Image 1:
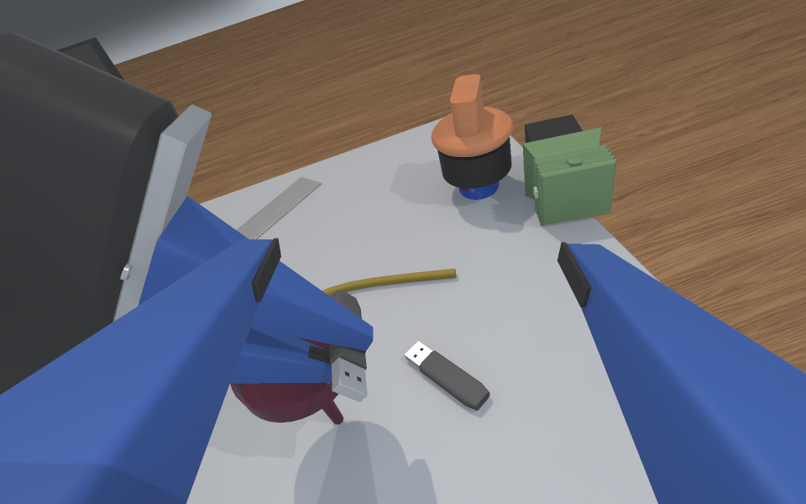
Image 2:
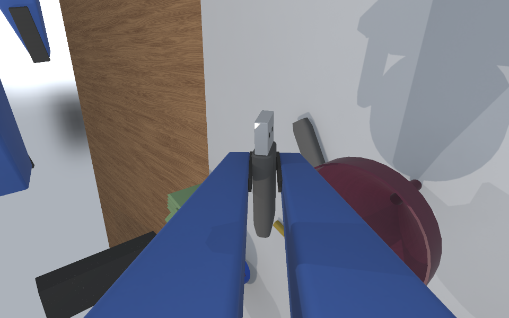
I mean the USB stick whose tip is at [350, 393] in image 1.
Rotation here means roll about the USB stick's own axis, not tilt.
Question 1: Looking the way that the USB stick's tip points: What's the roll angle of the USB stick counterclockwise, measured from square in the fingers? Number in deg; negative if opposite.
12
